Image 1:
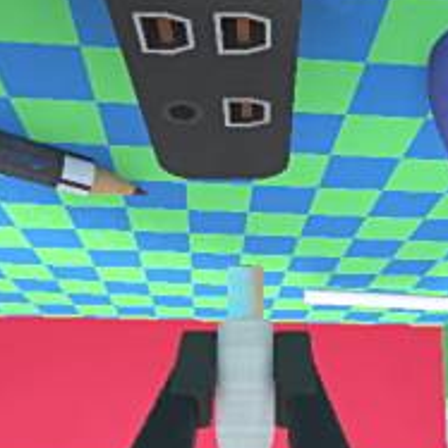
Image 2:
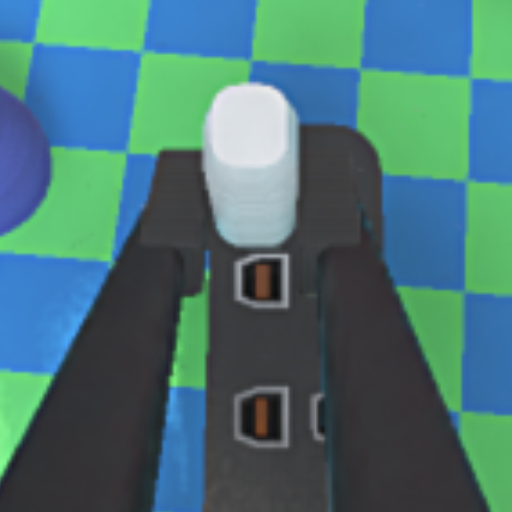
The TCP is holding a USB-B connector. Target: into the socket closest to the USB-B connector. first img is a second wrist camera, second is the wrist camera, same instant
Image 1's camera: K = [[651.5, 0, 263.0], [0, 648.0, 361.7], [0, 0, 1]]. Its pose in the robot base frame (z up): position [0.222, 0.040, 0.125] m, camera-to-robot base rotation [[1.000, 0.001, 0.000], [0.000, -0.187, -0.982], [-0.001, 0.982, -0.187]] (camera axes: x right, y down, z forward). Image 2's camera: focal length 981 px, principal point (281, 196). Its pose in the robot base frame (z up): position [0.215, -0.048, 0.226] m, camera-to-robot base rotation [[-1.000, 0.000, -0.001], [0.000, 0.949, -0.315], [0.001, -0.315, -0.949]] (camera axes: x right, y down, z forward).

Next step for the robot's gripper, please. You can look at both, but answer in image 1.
It's lined up and straight, so push it straight in.
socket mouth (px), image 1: (246, 112)
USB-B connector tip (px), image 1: (246, 270)
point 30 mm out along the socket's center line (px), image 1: (246, 239)
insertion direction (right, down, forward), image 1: [0.00, -0.98, 0.19]
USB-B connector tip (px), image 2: (257, 226)
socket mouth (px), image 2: (262, 280)
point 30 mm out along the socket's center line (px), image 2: (258, 237)
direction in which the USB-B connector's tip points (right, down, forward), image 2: [0.00, 0.32, 0.95]
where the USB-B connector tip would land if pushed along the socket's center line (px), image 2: (261, 281)
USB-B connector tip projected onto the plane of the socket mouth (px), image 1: (247, 111)
